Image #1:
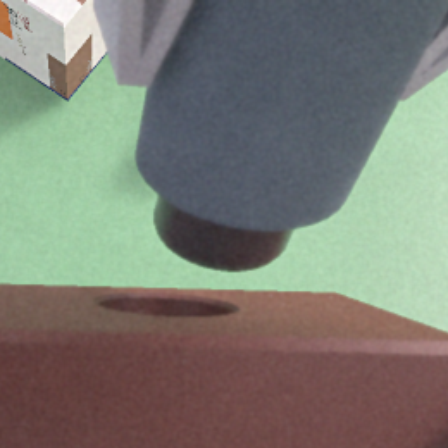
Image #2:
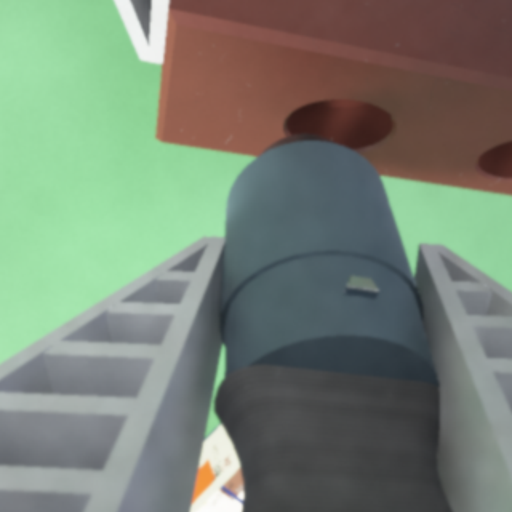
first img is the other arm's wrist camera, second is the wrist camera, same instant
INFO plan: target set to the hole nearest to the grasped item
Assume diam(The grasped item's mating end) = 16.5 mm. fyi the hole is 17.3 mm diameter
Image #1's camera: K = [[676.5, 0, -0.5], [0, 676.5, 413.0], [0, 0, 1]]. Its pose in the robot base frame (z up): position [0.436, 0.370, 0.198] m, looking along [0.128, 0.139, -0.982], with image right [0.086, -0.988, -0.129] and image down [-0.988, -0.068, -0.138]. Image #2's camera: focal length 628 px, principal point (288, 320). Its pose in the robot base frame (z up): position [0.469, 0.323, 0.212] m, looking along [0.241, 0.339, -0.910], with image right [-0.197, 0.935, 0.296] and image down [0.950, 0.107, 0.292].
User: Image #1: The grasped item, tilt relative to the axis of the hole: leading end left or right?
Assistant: Left

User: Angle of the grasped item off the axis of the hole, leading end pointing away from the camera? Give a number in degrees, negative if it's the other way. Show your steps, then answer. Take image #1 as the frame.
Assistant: If it were straight, the grasped item would be seen about 87° from end-on
It's seen about 56° from end-on
Its back end leans 87 - 56 = 31° closer to the camera, so its leading end points farther from the camera
Final answer: 31

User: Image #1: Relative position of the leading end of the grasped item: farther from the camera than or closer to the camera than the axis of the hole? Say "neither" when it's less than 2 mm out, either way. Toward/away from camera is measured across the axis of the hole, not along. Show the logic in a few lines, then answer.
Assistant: Image #1: leading end at (218, 230), hole at (164, 303)
Image #2: leading end at (302, 178), hole at (339, 129)
Let g be the gap along the axis, d the offset away from image #1's camera, and s the offset to the right in image #1
s ≈ 5.6 mm
In image #1 it looks 9.3 mm out along the axis: 0.99 g + 0.16 d = 9.3
In image #2 it looks -5.6 mm across the axis (right is positive): -0.52 d - 0.86 s = -5.6
Solving: g = 9.2 mm, d = 1.5 mm
Final answer: neither
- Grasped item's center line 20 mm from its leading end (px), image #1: (274, 65)
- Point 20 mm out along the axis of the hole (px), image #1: (181, 135)
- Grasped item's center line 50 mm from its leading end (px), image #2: (338, 455)
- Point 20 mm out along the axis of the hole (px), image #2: (335, 247)
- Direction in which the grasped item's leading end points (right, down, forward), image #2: [-0.06, -0.73, 0.68]
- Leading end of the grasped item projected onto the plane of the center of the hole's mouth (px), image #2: (304, 124)
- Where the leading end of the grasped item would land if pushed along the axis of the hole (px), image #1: (209, 304)

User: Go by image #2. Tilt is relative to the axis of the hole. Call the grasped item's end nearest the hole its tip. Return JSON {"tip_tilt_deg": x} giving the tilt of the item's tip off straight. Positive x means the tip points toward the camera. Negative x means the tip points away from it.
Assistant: {"tip_tilt_deg": -32}

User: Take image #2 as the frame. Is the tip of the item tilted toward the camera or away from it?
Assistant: away
